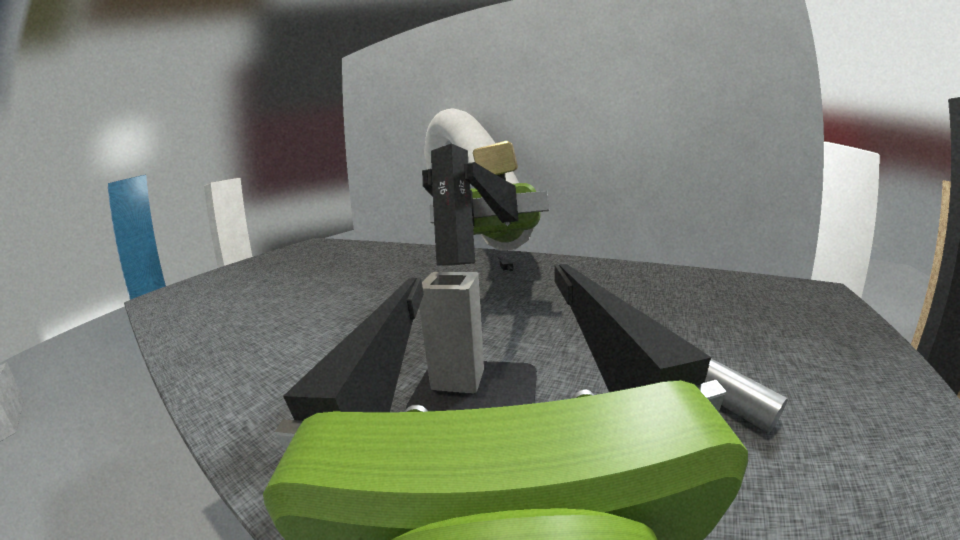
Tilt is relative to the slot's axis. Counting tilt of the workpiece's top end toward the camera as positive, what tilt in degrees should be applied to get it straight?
18°
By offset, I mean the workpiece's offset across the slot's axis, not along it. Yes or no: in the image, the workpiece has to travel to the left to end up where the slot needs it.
Yes
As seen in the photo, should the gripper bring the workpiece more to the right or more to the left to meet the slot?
It should bring it more to the left.
